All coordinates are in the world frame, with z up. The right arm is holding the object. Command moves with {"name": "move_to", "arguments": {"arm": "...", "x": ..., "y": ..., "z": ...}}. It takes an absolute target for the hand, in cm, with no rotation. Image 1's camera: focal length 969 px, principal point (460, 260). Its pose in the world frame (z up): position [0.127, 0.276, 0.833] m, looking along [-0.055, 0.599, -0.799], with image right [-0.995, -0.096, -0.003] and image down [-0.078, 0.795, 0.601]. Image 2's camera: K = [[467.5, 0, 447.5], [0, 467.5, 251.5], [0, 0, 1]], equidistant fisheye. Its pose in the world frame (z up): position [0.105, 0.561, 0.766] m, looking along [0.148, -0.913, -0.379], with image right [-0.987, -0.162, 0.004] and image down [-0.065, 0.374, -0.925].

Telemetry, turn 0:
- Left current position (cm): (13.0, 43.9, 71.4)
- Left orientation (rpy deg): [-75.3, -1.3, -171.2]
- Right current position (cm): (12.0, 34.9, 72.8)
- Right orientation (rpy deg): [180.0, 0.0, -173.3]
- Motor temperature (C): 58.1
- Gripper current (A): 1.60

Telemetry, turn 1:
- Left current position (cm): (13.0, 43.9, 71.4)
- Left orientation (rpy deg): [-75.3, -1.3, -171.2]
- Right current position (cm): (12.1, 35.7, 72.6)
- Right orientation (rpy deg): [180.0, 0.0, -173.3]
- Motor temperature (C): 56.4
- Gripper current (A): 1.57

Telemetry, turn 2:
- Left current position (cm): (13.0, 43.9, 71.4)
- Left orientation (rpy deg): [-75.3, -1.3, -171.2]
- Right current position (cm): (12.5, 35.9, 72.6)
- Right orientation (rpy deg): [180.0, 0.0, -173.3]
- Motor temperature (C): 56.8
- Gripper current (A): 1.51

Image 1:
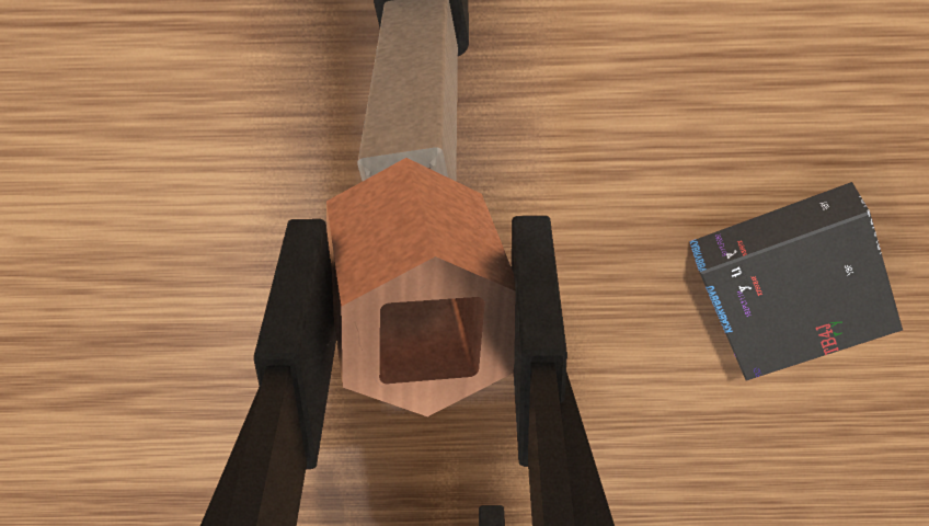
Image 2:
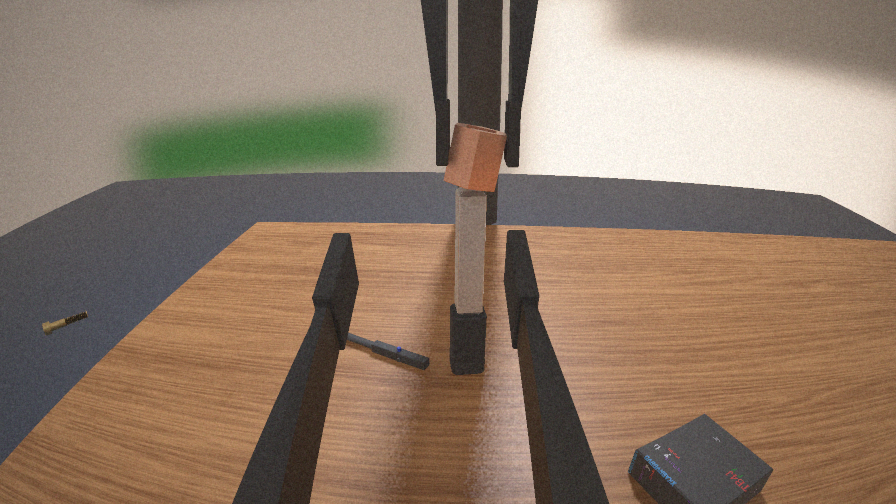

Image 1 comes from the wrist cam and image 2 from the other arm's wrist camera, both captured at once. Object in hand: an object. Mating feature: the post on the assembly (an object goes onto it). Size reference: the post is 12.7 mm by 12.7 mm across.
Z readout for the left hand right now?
71.4

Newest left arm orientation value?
[-75.3, -1.3, -171.2]

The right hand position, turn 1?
(12.1, 35.7, 72.6)

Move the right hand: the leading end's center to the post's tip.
{"name": "move_to", "arguments": {"arm": "right", "x": 12.5, "y": 35.5, "z": 72.3}}

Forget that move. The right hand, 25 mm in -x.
{"name": "move_to", "arguments": {"arm": "right", "x": 10.0, "y": 35.9, "z": 72.6}}
